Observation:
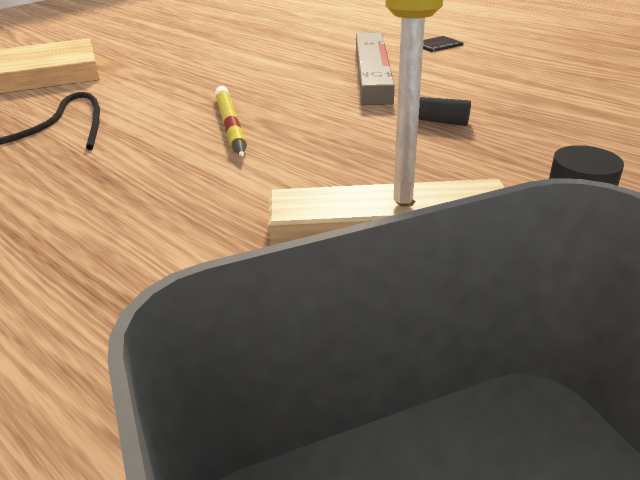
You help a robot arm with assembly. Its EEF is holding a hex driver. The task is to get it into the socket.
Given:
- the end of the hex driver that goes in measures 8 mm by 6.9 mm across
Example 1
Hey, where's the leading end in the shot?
(403, 200)
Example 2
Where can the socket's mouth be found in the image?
(405, 201)
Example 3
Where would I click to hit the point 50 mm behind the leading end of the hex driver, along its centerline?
(409, 76)
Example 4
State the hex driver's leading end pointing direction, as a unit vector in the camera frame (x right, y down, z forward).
[0.03, 0.85, 0.52]
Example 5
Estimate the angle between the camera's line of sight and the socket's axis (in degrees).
60 degrees
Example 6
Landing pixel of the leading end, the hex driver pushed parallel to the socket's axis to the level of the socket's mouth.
(402, 204)
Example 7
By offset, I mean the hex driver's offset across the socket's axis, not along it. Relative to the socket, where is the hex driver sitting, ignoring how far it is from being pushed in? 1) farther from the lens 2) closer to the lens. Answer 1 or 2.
2
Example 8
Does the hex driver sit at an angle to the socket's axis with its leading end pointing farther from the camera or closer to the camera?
Closer
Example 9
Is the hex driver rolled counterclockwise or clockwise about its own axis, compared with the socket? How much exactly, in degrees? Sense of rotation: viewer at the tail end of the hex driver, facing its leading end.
0 degrees
